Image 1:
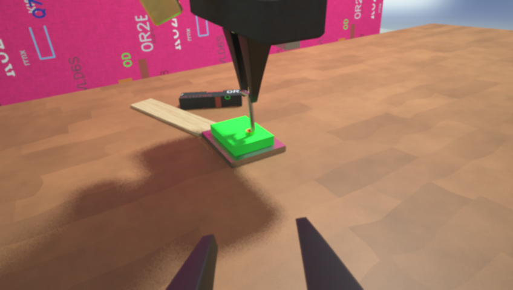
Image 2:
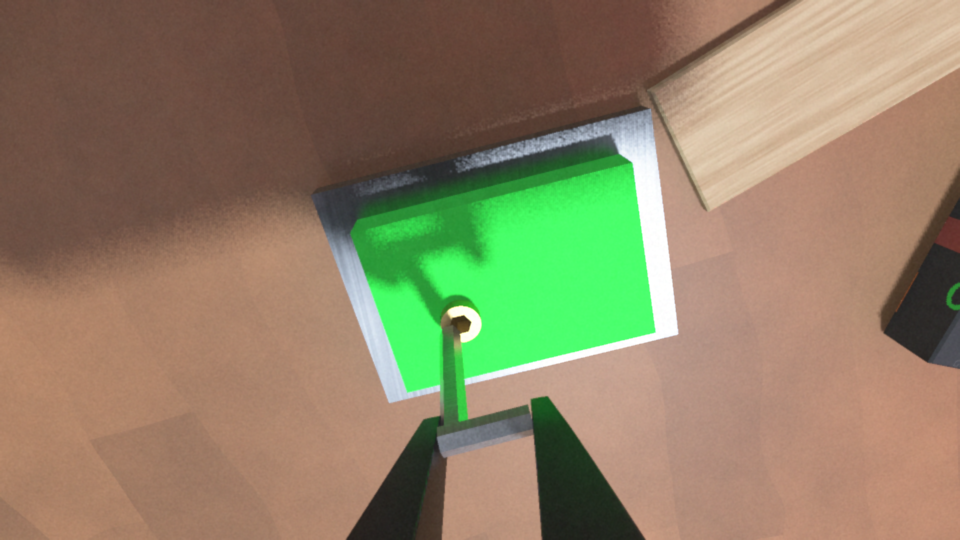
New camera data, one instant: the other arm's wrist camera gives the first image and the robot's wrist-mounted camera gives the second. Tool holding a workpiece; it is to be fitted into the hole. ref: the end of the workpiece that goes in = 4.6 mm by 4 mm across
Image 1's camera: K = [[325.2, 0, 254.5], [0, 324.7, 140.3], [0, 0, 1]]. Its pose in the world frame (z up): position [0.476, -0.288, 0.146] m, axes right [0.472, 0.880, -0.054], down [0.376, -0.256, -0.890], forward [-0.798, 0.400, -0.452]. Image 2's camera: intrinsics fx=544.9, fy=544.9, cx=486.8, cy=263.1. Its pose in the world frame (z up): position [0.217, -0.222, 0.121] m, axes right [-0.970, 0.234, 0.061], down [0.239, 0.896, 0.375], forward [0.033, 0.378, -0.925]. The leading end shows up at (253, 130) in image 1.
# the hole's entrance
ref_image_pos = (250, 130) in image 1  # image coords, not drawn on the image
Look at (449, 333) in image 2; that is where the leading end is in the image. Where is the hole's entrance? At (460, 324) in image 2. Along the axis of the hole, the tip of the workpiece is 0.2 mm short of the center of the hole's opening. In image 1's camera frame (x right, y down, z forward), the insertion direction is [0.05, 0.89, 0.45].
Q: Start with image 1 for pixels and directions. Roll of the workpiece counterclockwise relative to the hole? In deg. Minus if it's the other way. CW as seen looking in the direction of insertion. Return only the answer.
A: 0

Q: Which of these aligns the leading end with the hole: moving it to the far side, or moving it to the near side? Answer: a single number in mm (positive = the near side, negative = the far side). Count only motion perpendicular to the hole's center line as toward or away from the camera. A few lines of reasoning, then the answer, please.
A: Image 1: leading end at (253, 130), hole at (250, 130)
Image 2: leading end at (449, 333), hole at (460, 324)
Let g be the gap along the axis, d the offset away from image 1's camera, and s the offset to the right in image 1
s ≈ 2.5 mm
In image 1 it looks -0.6 mm out along the axis: 0.91 g + 0.42 d = -0.6
In image 2 it looks -2.4 mm across the axis (right is positive): 0.97 d - 0.23 s = -2.4
Solving: g = 0.2 mm, d = -1.9 mm
Answer: -1.9

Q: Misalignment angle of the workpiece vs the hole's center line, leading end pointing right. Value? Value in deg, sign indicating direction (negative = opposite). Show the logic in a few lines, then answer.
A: Leading end at (253, 130)
30 mm back along its center line: (249, 99)
If it were straight, that would be at (251, 100)
The difference has a component of 1.3 px left
At about 1.13 px/mm, that's 1.3 / 1.13 = 1.2 mm
Its back end leans asin(1.2 / 30) = 2° that way, so its leading end points right
Answer: 2

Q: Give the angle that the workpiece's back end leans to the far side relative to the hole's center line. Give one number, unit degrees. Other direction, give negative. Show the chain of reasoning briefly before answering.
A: If it were straight, the workpiece would be seen about 65° from end-on
It's seen about 66° from end-on
Its back end leans 66 - 65 = 1° to the far side, so its leading end points to the near side
Answer: 1

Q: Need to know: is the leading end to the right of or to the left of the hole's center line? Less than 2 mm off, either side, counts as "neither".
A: right
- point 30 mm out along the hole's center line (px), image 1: (248, 99)
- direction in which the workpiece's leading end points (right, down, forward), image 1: [0.09, 0.90, 0.44]
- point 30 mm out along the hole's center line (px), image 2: (463, 413)
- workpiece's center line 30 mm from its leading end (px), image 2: (454, 420)
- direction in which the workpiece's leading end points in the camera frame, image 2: [-0.09, -0.34, 0.94]
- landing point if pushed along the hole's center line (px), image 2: (449, 333)
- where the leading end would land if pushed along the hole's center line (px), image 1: (253, 130)

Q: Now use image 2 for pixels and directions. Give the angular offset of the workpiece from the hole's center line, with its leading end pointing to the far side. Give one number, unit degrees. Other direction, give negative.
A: 2

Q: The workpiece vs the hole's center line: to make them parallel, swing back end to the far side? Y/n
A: yes
